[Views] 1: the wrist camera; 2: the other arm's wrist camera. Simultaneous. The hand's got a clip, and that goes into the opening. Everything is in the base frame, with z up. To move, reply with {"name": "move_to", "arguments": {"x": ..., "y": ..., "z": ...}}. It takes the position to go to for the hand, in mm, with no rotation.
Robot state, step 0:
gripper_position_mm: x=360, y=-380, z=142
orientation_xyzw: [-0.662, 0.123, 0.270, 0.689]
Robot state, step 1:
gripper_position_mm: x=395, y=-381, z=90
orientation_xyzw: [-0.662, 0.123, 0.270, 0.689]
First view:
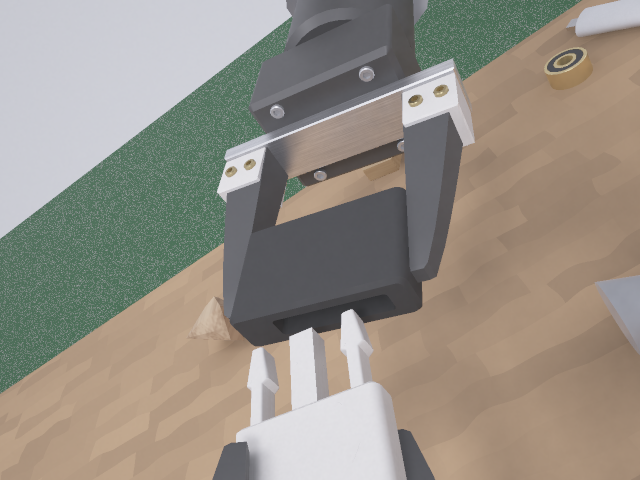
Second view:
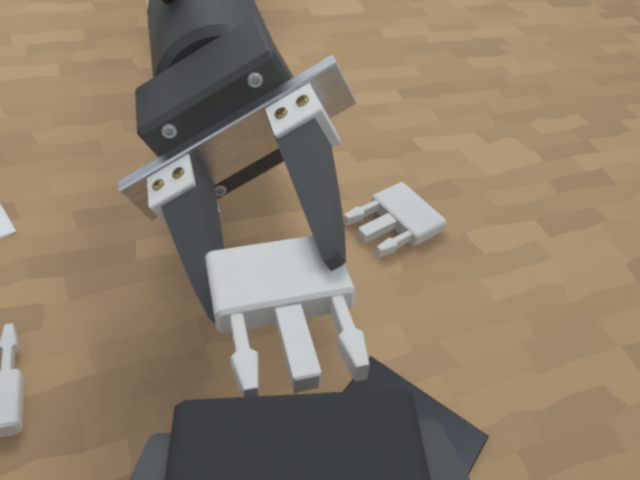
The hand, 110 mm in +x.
{"name": "move_to", "arguments": {"x": 505, "y": -381, "z": 90}}
